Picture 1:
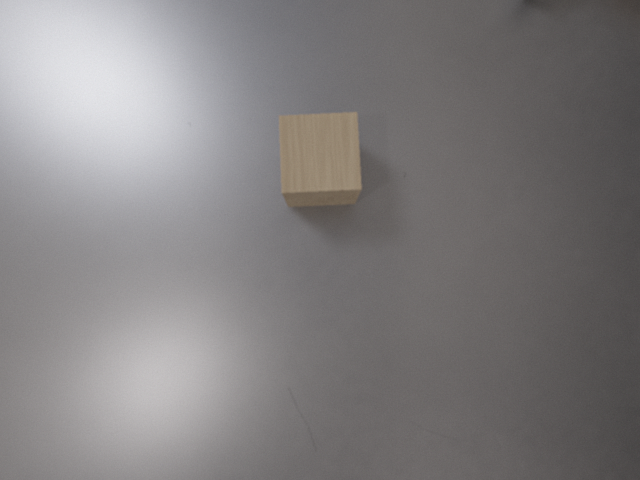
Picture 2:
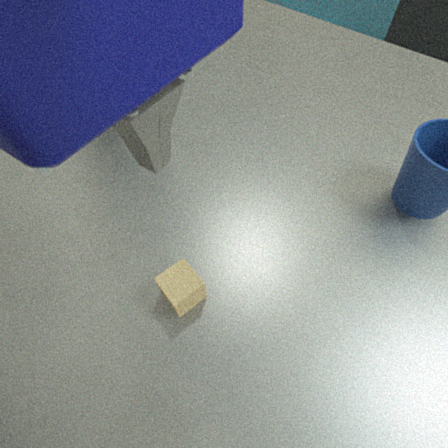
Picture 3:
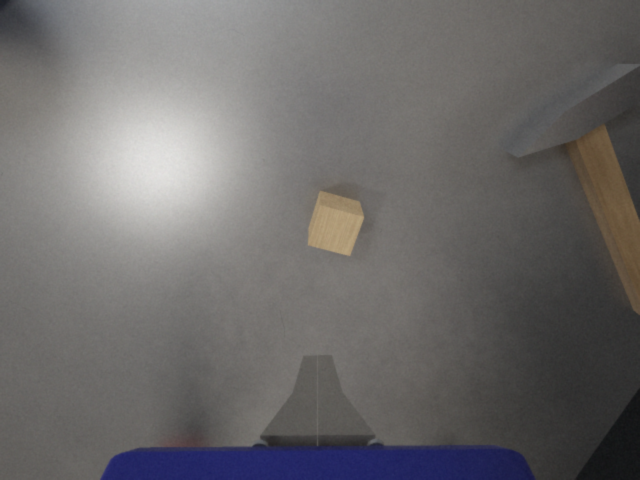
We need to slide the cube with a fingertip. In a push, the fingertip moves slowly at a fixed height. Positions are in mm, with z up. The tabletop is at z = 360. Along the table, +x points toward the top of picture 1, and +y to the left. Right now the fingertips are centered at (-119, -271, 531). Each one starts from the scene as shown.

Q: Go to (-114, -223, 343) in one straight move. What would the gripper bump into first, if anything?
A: The table

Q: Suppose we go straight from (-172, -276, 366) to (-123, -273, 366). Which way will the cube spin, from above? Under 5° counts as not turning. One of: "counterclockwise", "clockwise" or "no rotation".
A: clockwise

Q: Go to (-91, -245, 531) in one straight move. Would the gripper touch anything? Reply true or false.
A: false

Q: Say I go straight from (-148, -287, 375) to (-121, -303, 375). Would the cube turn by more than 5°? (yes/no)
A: yes

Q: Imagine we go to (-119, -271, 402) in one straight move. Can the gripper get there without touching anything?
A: Yes

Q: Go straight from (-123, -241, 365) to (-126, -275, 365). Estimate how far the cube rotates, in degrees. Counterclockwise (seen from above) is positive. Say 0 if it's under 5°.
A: 26

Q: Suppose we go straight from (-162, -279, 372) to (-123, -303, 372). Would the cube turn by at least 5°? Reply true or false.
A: true

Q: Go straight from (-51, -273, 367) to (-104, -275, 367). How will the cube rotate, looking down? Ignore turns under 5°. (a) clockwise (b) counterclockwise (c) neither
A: b

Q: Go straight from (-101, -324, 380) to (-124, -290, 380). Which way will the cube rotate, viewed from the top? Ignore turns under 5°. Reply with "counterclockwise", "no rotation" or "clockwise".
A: clockwise
